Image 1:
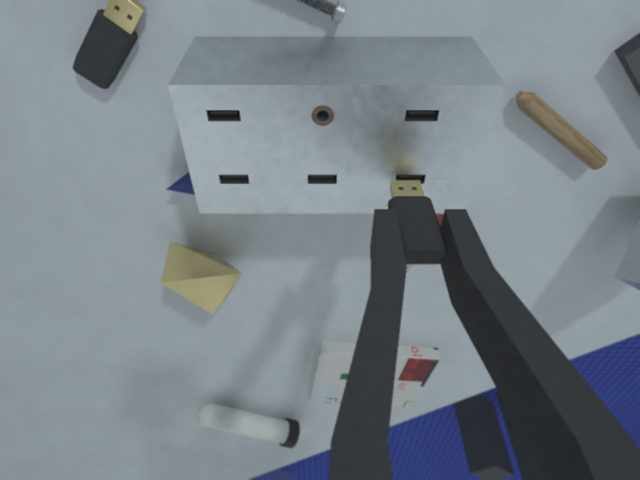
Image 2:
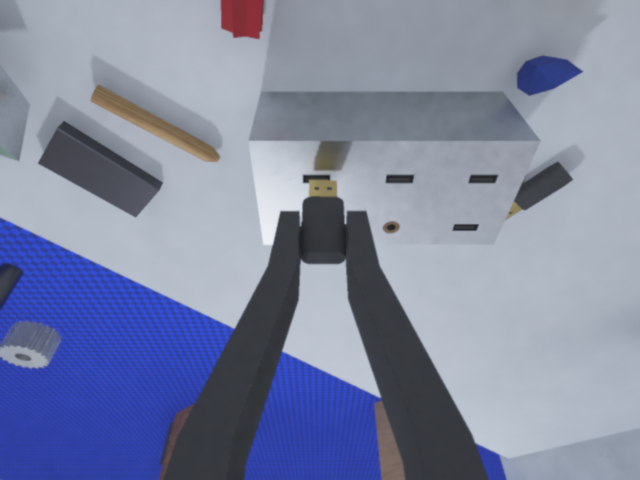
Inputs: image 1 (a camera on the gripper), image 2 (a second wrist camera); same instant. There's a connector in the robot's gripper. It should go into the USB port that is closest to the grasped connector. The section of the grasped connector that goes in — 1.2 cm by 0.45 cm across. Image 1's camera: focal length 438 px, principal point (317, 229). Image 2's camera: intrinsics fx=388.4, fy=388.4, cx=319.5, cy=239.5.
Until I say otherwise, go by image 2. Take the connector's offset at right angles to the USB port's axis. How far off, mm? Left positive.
-2.9 mm
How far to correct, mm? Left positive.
2.9 mm
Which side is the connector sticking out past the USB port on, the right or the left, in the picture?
right
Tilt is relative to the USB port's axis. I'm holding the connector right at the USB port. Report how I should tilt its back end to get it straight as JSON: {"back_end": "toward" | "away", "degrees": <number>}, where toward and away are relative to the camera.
{"back_end": "toward", "degrees": 2}
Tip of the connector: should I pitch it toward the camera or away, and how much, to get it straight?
Away, 2°
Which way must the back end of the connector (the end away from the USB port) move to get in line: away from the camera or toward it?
Toward it
